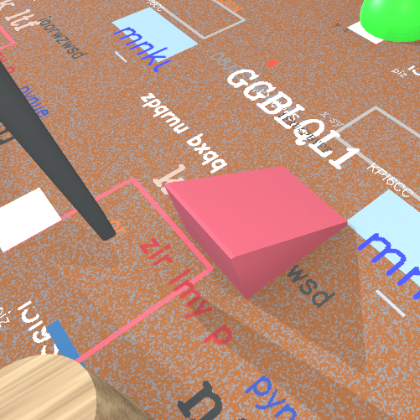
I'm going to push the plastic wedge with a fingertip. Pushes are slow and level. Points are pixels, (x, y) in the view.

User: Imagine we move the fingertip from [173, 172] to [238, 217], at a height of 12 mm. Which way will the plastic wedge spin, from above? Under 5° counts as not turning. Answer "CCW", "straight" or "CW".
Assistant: straight
